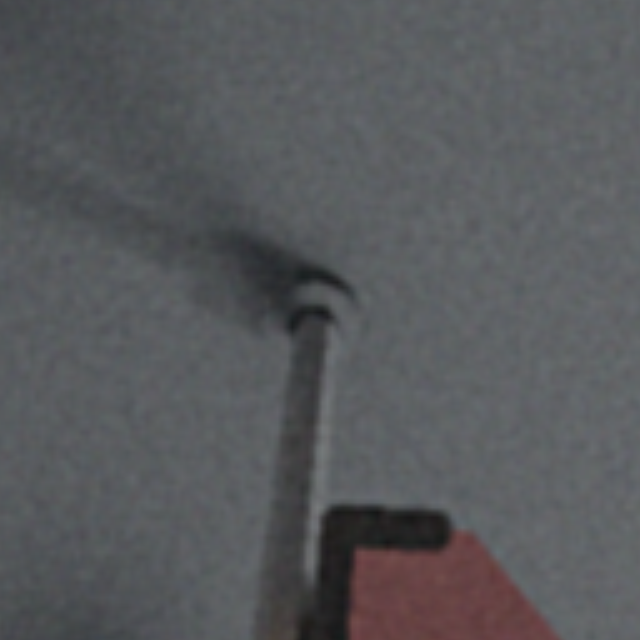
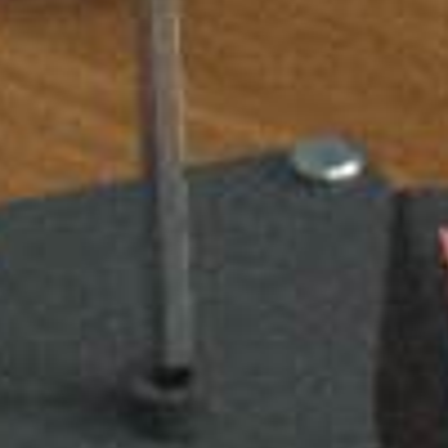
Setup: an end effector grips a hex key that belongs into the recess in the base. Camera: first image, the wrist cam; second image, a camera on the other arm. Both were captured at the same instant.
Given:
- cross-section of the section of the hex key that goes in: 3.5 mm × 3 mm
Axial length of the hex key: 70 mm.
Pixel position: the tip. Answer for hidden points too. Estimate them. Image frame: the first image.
(317, 335)
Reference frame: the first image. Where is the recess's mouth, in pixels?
(313, 329)
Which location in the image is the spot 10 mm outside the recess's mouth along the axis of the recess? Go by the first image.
(319, 371)
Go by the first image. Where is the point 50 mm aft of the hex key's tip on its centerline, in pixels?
(287, 593)
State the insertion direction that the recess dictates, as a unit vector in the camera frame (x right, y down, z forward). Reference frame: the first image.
[-0.01, -0.39, 0.92]
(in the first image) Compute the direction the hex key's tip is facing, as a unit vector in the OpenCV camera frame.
[0.07, -0.39, 0.92]
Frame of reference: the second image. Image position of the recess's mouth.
(168, 375)
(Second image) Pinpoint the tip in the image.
(171, 356)
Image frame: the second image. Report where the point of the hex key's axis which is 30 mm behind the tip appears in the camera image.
(156, 37)
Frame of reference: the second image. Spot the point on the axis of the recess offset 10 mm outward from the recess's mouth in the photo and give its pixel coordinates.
(173, 273)
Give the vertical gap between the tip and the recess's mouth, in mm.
2 mm
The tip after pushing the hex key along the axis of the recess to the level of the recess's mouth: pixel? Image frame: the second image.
(170, 374)
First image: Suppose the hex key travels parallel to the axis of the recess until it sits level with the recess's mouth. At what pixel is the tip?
(315, 328)
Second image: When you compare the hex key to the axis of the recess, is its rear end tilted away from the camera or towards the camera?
towards
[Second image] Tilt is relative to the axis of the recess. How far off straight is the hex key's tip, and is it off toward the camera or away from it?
2°, away from the camera
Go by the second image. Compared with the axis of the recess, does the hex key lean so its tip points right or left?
right
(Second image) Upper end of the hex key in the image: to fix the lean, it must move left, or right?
right
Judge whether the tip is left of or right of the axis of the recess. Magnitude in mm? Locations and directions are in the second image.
0 mm
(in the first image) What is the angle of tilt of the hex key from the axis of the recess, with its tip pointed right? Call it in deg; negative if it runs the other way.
+5
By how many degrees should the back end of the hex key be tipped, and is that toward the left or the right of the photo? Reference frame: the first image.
5°, toward the right.
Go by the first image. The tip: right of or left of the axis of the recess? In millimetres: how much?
0 mm
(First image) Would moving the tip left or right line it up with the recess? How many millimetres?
0 mm
